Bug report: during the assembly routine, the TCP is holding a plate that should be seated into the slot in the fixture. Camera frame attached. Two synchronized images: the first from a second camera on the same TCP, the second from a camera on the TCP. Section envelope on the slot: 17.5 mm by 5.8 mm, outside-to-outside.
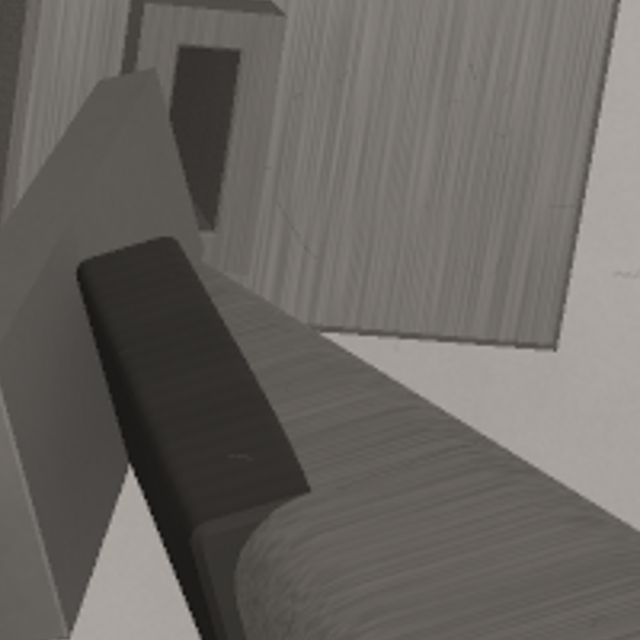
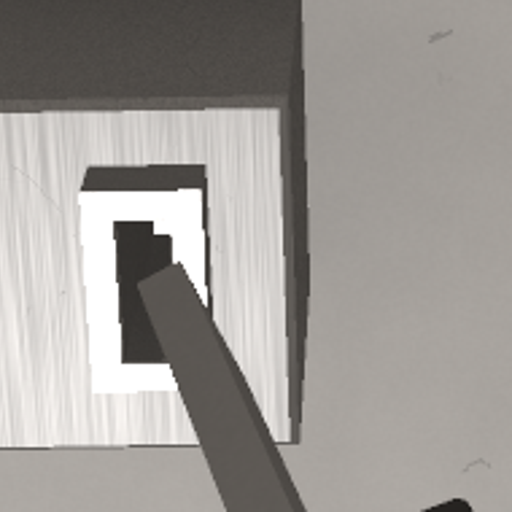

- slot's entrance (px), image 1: (197,141)
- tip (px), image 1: (152,164)
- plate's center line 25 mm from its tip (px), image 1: (112,246)
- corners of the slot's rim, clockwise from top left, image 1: (179,46), (241,52), (214,233), (154,228)
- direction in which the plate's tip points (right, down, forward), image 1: [0.24, -0.16, 0.96]
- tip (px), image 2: (191,330)
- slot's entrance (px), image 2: (145,292)
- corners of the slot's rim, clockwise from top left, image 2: (115,222), (168,221), (175,361), (124,362)
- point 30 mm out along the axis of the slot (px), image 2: (110,451)
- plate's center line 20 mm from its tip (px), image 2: (235,434)
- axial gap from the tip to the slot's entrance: 8.3 mm
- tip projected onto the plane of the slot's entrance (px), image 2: (198,290)
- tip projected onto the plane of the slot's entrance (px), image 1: (135,136)
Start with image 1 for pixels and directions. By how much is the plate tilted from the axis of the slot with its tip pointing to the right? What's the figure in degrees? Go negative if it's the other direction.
17
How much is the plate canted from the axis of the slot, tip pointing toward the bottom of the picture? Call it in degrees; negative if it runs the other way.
2
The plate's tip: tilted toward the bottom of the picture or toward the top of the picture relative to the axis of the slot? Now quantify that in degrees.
2° down
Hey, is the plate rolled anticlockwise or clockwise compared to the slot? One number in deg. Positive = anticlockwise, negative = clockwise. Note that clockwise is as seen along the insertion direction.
22
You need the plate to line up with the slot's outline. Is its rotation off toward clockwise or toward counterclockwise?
It's off toward counterclockwise.
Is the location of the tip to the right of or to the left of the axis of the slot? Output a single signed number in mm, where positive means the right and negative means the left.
-5.8
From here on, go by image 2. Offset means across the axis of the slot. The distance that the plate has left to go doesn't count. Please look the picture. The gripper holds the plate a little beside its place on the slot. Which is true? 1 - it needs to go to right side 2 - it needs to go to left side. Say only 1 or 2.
2
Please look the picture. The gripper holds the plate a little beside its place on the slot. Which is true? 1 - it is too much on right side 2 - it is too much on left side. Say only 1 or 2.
1
